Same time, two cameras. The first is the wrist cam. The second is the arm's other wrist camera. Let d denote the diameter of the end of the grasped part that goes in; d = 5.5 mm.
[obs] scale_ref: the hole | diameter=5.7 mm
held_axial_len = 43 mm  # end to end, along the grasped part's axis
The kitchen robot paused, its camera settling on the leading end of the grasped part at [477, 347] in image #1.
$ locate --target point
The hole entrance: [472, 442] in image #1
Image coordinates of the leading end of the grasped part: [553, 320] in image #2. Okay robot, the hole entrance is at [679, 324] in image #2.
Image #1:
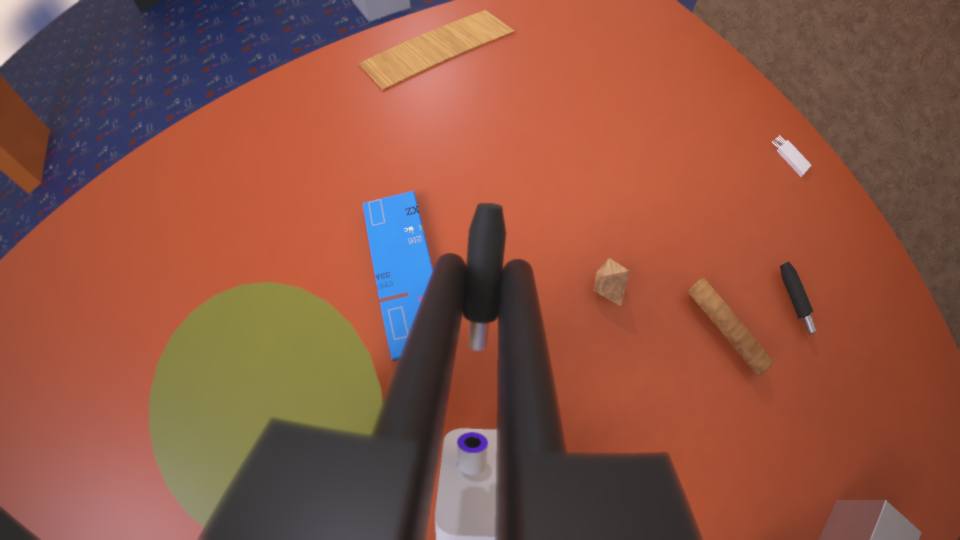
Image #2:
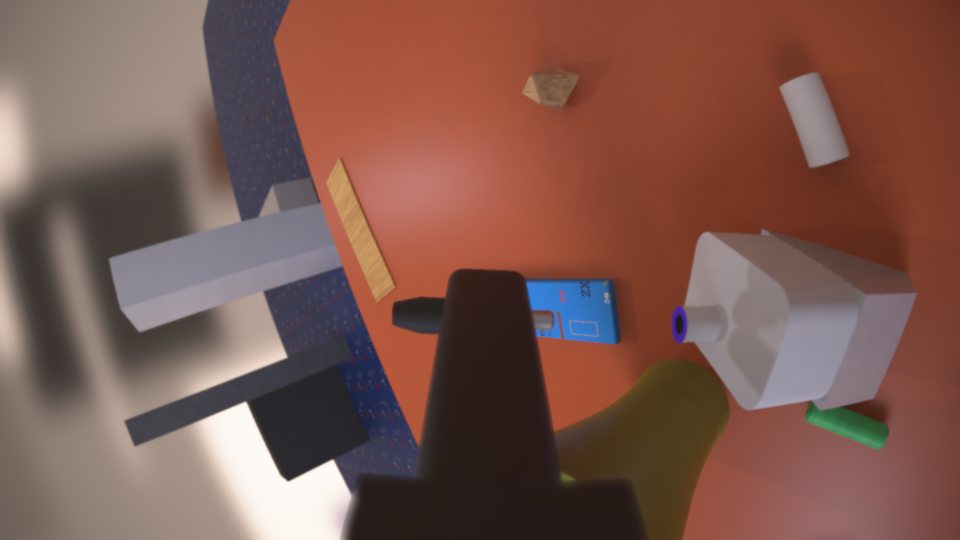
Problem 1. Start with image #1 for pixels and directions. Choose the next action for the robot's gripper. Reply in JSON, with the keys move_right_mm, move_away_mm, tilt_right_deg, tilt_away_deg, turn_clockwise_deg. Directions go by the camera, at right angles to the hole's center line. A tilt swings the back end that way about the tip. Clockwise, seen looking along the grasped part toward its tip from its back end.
{"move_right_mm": -0.3, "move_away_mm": -2.8, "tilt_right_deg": -2, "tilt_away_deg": 0, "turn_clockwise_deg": 0}
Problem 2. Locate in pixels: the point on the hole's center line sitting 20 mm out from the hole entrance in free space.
[474, 396]
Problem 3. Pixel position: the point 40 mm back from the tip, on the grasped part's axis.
[488, 216]
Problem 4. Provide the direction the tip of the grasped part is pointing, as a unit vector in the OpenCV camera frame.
[-0.08, 0.93, 0.36]
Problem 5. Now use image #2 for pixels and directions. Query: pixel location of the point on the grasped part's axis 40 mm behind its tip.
[404, 314]
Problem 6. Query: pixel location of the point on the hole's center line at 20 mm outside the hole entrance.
[613, 326]
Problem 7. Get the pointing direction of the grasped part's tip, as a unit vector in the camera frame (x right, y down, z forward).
[1.00, 0.04, 0.01]
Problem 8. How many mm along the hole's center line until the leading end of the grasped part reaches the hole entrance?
36.2 mm
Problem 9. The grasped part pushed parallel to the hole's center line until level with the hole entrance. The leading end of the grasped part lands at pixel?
[675, 318]
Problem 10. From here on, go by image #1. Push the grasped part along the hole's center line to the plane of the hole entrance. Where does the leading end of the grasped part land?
[473, 436]
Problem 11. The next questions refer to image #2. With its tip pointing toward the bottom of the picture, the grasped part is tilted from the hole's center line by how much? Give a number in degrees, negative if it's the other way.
1.8
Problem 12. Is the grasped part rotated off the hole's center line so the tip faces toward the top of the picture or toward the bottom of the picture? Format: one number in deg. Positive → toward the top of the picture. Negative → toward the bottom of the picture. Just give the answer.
-1.8
